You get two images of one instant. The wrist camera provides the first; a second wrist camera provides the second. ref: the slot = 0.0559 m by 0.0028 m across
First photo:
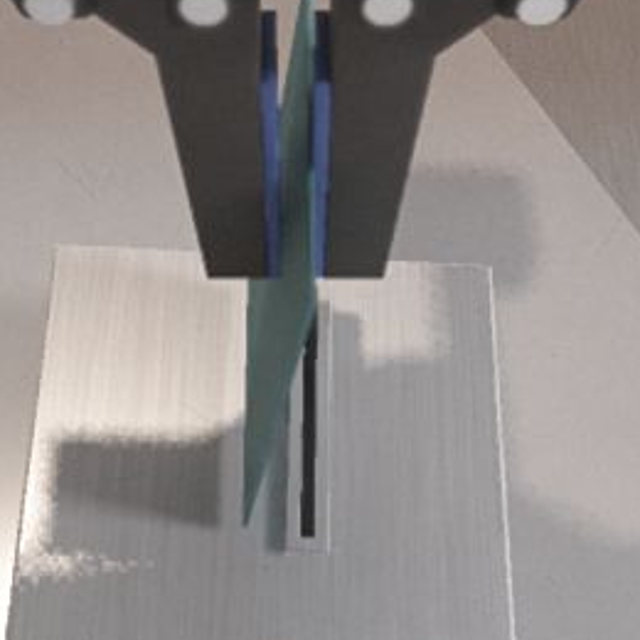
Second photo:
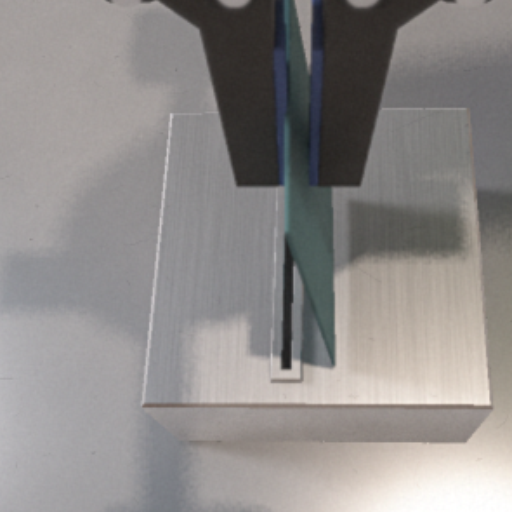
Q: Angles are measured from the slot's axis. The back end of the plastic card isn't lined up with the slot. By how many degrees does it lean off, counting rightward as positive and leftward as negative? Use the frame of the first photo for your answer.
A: +4°

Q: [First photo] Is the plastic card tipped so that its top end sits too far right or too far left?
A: right

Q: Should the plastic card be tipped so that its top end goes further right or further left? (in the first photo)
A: left

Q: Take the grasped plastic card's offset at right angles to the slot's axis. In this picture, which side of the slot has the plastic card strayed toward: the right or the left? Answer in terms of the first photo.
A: It has strayed toward the left.

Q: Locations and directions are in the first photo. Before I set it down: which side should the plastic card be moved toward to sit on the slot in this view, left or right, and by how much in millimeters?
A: Right, 12.7 millimeters
